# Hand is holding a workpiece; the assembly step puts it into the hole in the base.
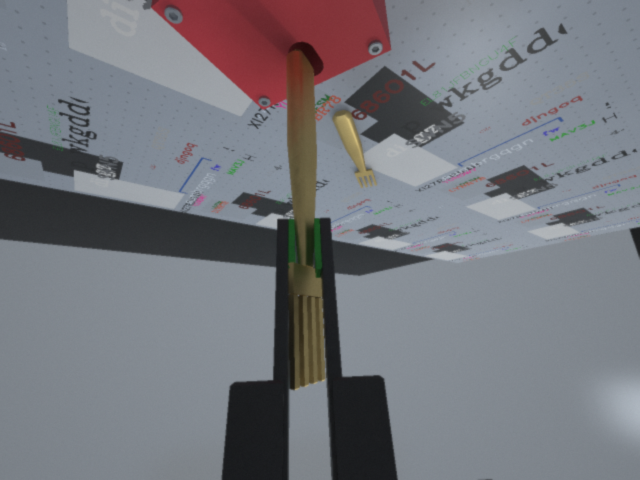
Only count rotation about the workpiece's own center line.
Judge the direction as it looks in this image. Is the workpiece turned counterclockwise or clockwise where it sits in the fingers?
counterclockwise
